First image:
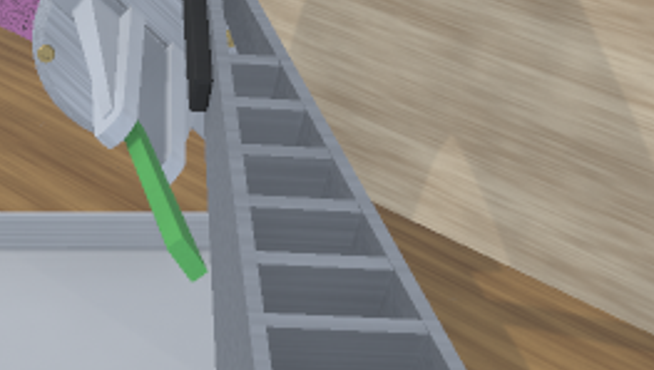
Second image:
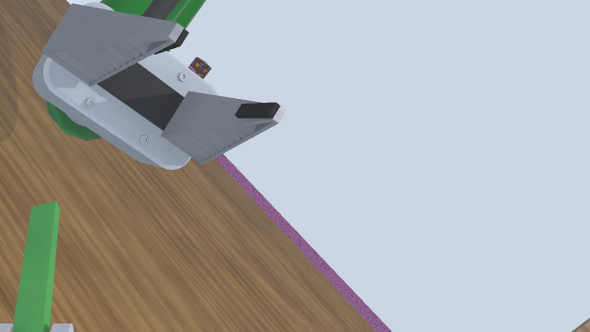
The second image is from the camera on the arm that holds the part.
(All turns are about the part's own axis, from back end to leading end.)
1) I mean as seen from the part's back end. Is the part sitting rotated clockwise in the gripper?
no

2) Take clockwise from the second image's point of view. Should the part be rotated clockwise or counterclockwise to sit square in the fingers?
clockwise

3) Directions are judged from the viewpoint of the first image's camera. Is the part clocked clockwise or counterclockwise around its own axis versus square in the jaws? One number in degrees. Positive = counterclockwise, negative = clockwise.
-12

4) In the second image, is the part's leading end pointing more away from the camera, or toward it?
away

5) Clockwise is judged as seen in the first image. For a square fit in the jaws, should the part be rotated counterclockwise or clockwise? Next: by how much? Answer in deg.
12 degrees counterclockwise
